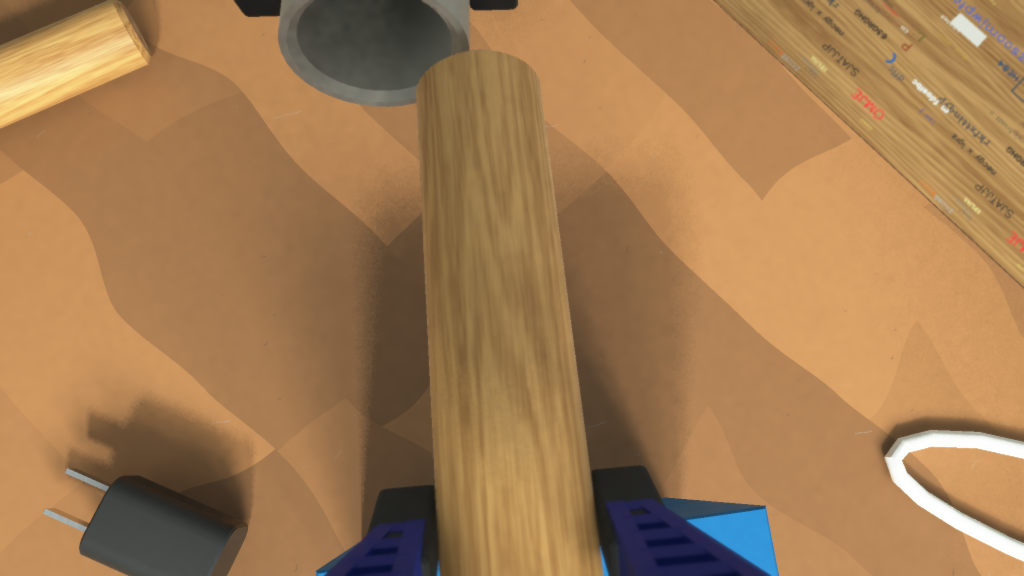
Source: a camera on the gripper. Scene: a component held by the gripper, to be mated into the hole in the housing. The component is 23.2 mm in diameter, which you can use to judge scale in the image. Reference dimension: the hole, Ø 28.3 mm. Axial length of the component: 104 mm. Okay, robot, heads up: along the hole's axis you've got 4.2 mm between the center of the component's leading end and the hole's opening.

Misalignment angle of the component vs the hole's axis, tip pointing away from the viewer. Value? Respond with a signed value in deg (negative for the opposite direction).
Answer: 2.1
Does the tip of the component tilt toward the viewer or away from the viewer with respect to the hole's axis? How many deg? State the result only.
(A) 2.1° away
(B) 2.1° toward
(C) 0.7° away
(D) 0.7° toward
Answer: A
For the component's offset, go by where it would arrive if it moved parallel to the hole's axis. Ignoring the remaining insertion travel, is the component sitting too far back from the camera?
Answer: Yes.
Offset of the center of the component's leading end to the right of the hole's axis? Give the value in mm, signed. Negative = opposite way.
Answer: 19.1
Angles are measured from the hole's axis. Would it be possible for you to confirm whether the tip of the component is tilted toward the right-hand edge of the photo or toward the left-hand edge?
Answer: It is tilted toward the left-hand edge.
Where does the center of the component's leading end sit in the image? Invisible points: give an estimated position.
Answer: [477, 85]
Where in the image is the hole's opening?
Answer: [375, 49]
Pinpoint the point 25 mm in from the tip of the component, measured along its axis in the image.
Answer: [487, 198]
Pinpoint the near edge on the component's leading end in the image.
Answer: [481, 49]
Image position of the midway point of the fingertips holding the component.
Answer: [514, 501]
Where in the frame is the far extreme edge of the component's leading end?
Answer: [474, 116]
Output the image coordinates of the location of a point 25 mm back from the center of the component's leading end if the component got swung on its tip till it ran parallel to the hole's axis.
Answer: [478, 200]
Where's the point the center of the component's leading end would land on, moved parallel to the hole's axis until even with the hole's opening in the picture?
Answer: [477, 67]
